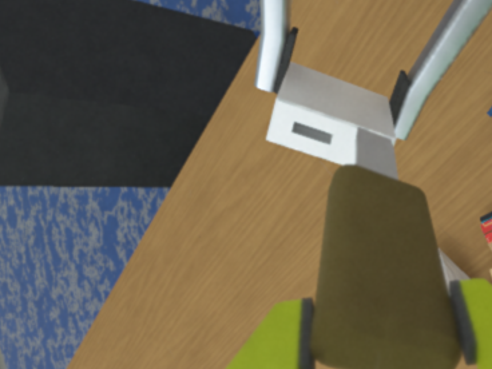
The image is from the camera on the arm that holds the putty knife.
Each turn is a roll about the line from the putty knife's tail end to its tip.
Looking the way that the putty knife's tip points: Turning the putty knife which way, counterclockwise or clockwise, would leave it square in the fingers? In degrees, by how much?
Counterclockwise, 27 degrees
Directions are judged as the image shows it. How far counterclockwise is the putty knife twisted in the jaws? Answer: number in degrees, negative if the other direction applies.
-27
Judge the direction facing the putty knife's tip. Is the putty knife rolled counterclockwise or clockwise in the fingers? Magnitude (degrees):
Counterclockwise, 27 degrees
